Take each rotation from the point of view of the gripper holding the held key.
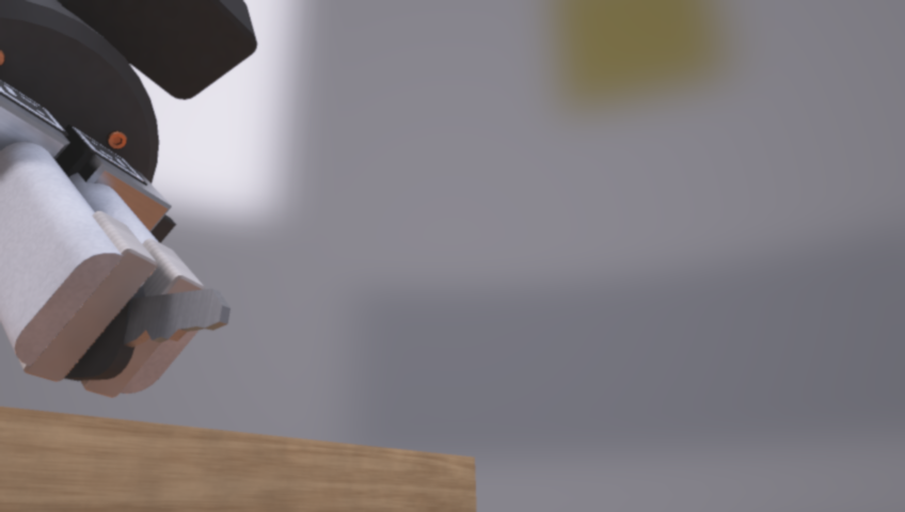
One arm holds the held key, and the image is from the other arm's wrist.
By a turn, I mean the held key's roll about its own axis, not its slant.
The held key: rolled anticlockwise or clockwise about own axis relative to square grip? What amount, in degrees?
6° clockwise

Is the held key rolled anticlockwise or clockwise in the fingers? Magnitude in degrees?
6° clockwise
